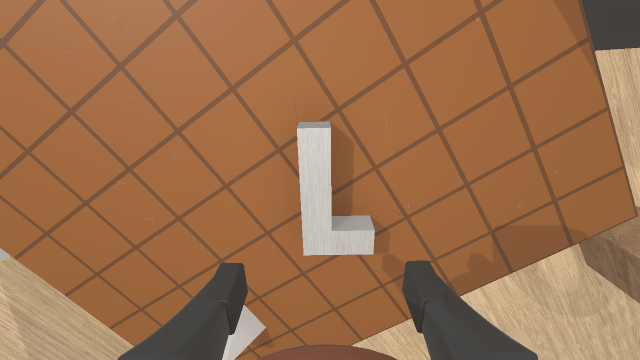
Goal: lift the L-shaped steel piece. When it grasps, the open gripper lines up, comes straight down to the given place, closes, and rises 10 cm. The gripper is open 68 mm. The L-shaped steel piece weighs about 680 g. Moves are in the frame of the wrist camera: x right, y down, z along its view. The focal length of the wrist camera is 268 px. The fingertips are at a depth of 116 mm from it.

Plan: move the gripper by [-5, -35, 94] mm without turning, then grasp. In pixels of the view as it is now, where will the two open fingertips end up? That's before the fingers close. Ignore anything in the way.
[272, 189] and [359, 187]

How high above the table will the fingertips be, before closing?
24 mm

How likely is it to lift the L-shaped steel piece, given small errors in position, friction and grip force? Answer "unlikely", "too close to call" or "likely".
too close to call
